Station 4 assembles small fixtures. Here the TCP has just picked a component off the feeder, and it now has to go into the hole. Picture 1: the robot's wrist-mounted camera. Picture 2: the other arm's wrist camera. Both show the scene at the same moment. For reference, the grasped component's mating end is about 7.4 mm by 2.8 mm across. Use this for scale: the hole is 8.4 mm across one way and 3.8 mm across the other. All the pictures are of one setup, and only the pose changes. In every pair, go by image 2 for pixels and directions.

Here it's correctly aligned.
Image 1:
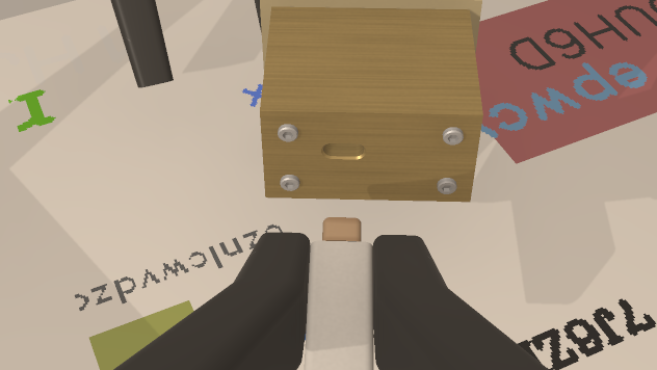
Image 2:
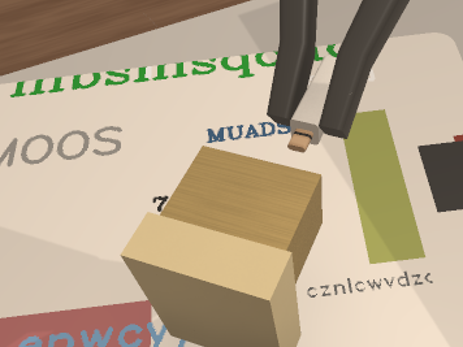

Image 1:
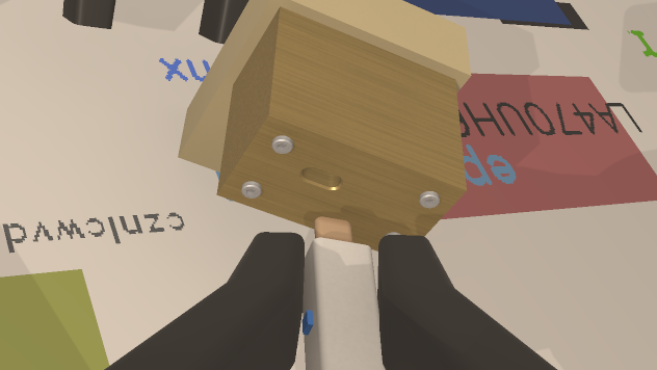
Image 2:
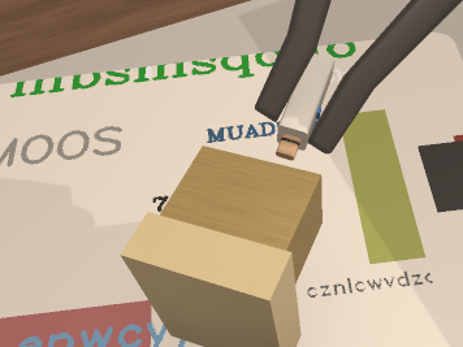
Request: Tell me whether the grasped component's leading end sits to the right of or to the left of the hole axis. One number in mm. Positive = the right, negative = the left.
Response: -2.4
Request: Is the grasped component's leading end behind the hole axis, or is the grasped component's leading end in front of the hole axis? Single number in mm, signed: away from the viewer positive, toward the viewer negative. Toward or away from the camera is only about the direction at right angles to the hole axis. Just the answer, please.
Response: -1.0
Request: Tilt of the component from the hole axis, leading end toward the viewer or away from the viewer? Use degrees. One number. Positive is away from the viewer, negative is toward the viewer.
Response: 2

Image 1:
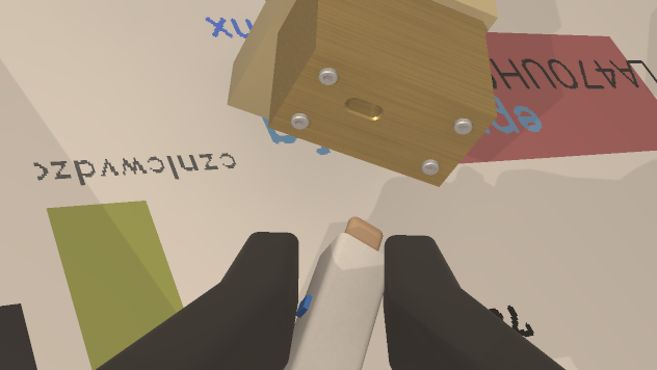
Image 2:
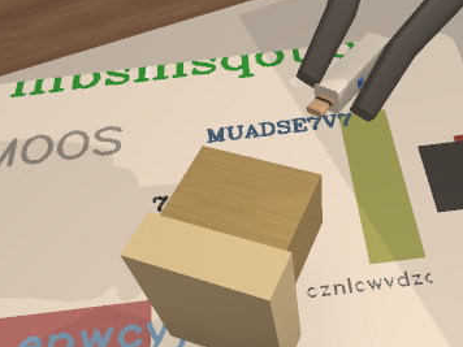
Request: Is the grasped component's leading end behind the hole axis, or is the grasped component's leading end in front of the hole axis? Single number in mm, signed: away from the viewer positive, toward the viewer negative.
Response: -2.8

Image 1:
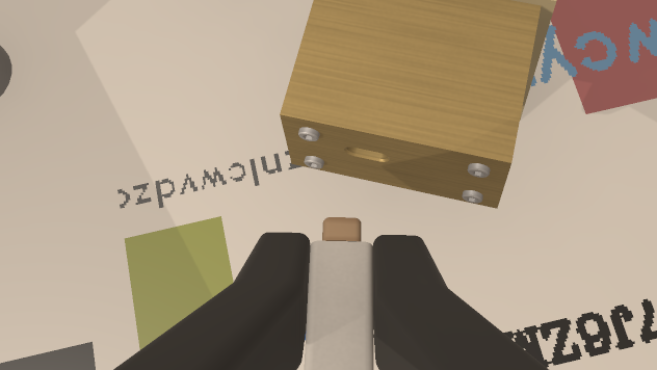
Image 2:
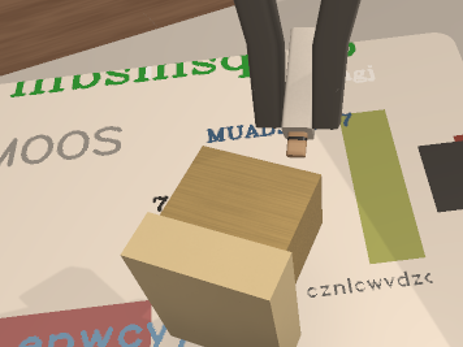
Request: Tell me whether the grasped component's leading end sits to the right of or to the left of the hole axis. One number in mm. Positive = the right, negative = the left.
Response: 1.1
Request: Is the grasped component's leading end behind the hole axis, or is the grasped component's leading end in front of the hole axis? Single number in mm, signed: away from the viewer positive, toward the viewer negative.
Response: -0.9
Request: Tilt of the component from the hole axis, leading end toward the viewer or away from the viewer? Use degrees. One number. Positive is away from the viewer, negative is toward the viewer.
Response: 17
